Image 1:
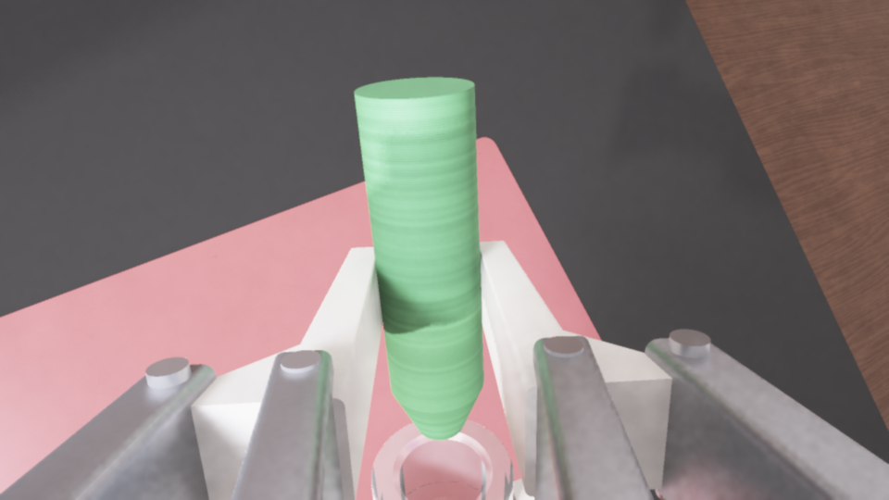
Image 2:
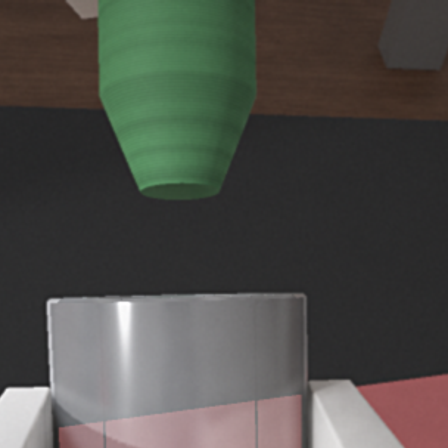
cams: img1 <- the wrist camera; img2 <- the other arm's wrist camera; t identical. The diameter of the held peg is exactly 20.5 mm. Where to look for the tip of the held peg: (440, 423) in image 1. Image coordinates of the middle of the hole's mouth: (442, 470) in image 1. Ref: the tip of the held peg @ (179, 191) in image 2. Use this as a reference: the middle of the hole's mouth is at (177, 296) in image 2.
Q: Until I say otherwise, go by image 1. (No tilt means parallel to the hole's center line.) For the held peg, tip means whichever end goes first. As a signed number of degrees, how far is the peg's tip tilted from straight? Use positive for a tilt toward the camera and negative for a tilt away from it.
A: +6°
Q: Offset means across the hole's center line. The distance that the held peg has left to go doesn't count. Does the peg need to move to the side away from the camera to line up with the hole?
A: No
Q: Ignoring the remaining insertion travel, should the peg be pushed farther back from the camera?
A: No.
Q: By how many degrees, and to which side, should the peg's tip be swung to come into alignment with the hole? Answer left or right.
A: 2 degrees, left
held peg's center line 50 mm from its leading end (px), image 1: (424, 220)
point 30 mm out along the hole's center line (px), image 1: (438, 376)
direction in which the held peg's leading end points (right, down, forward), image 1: [0.05, 0.90, 0.43]
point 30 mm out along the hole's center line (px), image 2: (171, 57)
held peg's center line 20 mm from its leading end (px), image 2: (177, 37)
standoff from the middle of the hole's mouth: 13.6 mm
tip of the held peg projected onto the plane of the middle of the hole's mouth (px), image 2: (182, 295)
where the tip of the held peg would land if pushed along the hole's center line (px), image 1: (442, 462)
